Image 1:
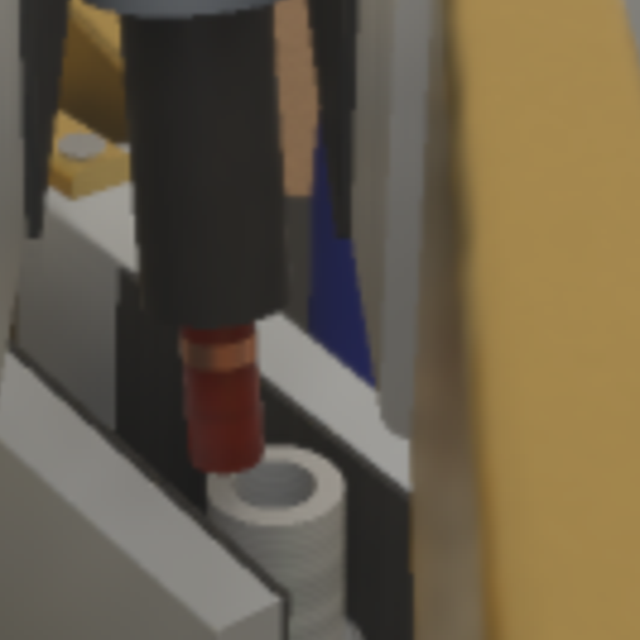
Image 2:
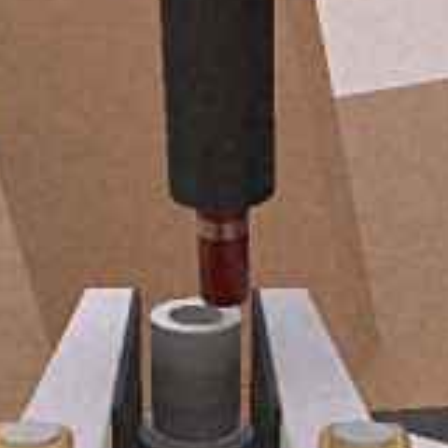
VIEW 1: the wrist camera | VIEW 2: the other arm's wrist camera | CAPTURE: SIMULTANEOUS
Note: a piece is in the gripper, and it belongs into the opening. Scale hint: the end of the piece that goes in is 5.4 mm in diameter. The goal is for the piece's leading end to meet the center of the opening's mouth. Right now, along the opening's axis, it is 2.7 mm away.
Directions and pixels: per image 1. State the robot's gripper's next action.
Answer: Swing the piece's back end 2° right and 7° closer to the camera, pivoting on its tip. Move the piece 3.4 mm right and 0.7 mm farther from the camera. Then slide it straight in.
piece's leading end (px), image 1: (227, 457)
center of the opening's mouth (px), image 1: (274, 484)
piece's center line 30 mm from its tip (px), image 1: (199, 55)
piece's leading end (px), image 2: (225, 296)
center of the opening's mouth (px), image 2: (196, 314)
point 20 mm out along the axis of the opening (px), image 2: (196, 131)
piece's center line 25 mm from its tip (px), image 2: (218, 63)
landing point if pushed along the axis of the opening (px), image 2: (224, 320)
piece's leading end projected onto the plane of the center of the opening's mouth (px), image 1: (227, 490)

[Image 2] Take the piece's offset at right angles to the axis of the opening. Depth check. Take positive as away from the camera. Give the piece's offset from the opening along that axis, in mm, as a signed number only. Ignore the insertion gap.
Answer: -1.5

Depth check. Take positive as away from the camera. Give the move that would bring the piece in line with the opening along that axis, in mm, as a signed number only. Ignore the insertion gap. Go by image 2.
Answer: +1.5
